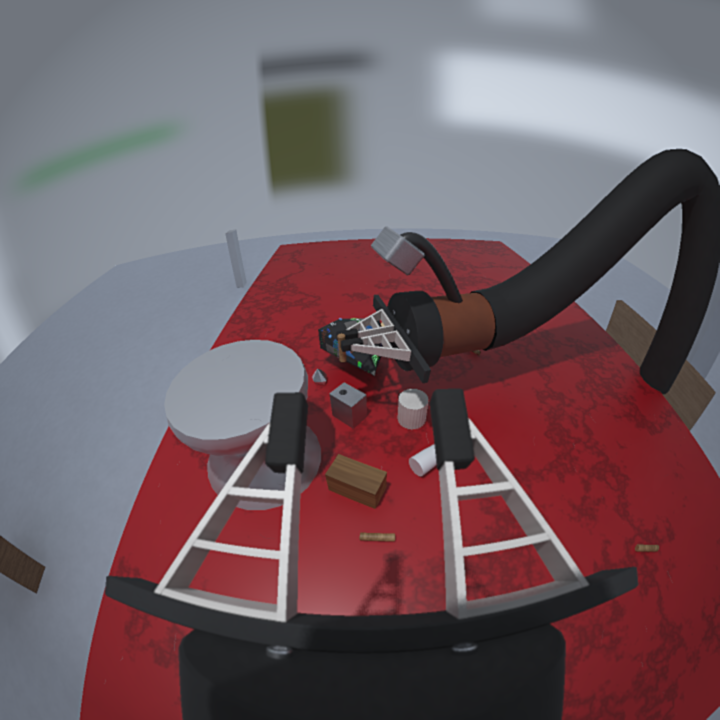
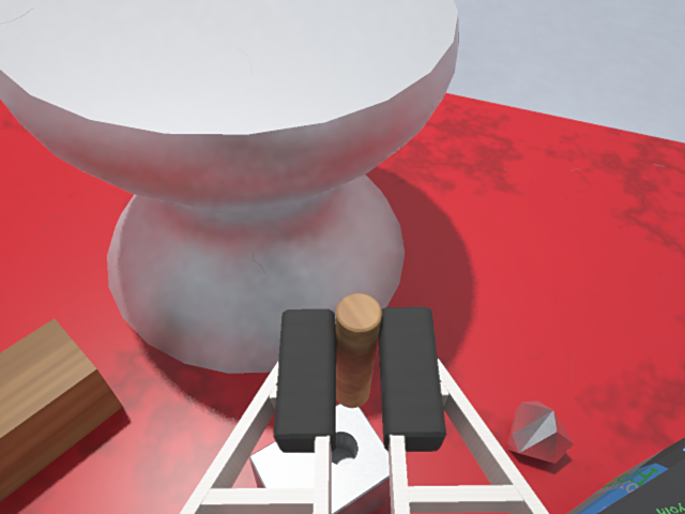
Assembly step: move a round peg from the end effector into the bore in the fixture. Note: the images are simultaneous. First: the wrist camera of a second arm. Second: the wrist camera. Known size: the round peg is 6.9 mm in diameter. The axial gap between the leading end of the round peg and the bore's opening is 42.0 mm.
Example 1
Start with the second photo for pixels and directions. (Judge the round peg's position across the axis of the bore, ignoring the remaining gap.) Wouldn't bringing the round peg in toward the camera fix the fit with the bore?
No

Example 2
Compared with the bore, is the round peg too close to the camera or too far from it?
Too close

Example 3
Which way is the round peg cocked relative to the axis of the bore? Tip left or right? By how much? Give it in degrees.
2° right

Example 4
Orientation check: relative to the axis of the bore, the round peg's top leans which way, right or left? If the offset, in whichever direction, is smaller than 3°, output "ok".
ok
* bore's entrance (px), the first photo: (343, 392)
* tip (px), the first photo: (343, 360)
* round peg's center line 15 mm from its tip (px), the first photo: (342, 347)
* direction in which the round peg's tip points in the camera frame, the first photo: [0.03, 0.78, 0.62]
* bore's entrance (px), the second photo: (341, 448)
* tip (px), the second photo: (351, 392)
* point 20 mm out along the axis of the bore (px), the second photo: (345, 419)
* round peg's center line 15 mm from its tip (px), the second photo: (355, 355)
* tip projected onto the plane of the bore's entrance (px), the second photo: (341, 460)
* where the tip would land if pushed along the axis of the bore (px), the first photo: (346, 391)

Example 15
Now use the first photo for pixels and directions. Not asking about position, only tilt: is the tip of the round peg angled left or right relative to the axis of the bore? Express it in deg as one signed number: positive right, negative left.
0
